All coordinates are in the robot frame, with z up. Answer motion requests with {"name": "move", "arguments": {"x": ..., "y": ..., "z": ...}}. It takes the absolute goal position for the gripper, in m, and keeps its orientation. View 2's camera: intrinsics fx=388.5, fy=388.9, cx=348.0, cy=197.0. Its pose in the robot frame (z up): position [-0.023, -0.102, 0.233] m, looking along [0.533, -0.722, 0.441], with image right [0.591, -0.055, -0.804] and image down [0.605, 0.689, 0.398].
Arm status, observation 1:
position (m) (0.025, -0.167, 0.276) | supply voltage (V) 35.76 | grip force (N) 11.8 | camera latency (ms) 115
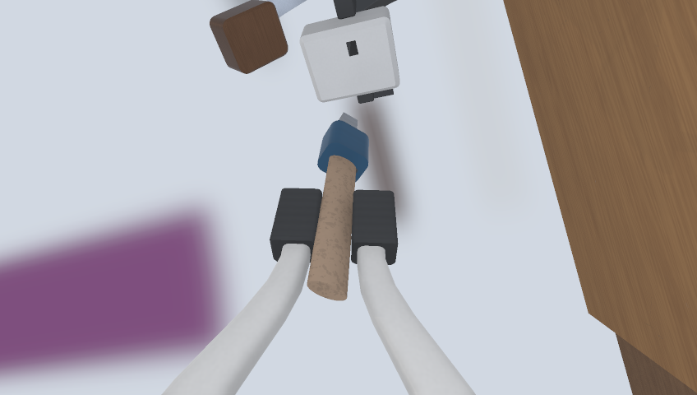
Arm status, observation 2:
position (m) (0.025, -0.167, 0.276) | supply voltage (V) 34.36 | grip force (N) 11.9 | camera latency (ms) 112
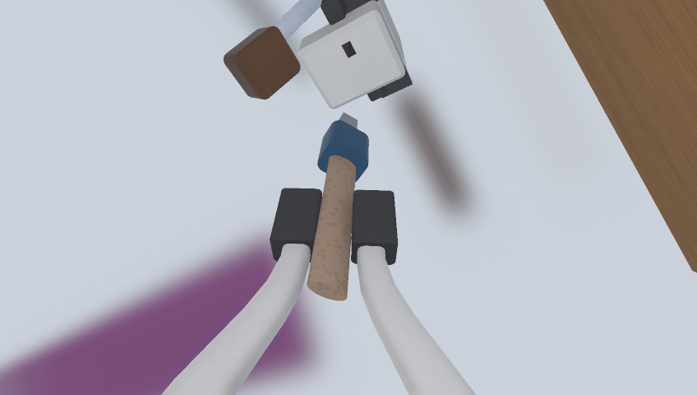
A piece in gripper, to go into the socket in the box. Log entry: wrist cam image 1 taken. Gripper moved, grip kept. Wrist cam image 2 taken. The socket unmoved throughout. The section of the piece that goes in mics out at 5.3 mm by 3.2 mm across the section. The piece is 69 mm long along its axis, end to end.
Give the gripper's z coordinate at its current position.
0.276 m
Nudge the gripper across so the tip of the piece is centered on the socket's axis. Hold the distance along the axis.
{"name": "move", "arguments": {"x": 0.024, "y": -0.167, "z": 0.276}}
